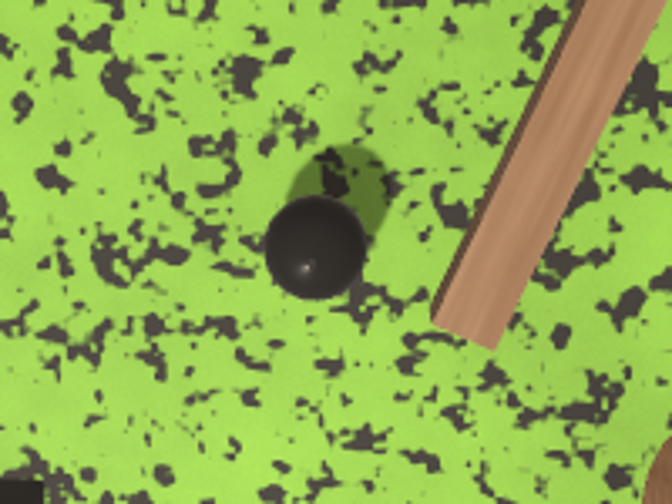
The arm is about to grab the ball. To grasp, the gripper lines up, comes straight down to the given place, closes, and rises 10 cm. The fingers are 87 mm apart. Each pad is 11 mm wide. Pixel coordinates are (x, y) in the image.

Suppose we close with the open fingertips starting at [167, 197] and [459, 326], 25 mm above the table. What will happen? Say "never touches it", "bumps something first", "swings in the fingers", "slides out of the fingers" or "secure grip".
slides out of the fingers
